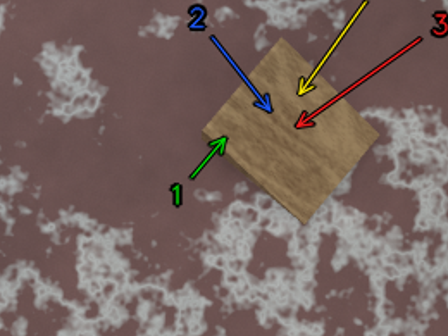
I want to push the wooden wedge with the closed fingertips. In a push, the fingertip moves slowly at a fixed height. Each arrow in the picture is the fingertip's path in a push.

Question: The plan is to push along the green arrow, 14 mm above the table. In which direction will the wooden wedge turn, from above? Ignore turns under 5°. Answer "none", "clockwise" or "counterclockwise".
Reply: clockwise
